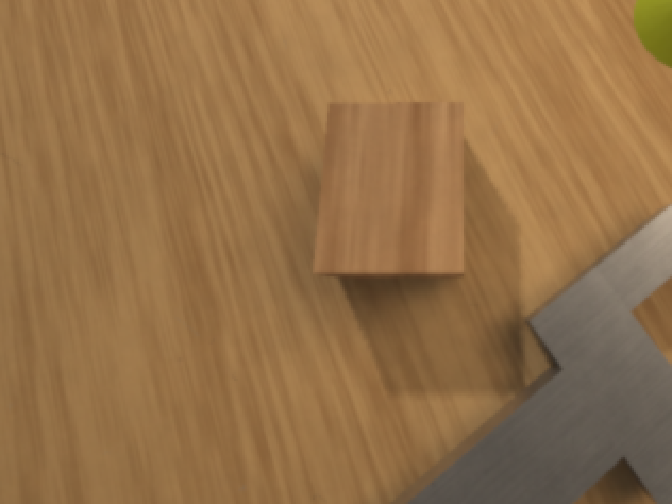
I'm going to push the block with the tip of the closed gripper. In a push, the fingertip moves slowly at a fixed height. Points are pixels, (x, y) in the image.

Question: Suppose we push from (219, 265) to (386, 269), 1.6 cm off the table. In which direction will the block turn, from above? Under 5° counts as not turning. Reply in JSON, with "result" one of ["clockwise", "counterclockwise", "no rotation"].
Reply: {"result": "counterclockwise"}
